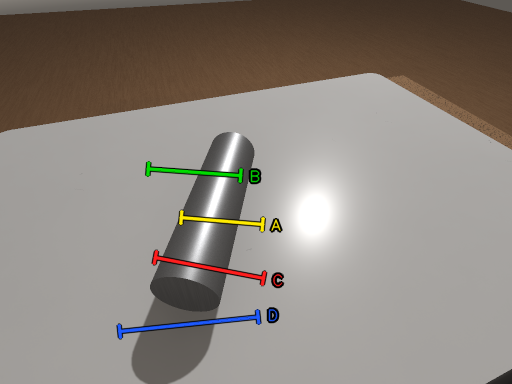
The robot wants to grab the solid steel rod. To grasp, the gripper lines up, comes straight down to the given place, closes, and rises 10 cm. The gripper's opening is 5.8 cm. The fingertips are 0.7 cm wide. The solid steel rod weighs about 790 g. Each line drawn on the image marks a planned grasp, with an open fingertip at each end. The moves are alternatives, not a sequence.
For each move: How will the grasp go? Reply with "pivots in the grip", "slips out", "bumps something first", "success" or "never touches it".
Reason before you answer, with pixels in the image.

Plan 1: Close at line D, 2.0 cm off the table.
Open fingertips: (119, 331) and (258, 316)
Way in: clear.
Between the pads: nothing. They close 0.7 cm to the side of it.
Answer: never touches it

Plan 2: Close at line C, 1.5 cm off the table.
Open fingertips: (155, 257) and (263, 278)
Way in: clear.
The fingers overlap it by 1.9 cm from their tips.
Width at the pads: 3.3 cm
Once gripped, the pads press on it about 5° from head-on.
Weight: about 790 g
Center of mass: (214, 206), 4.1 cm horizontally from the middle of where it's gripped
That's more twist than the pads can resist.
Answer: pivots in the grip
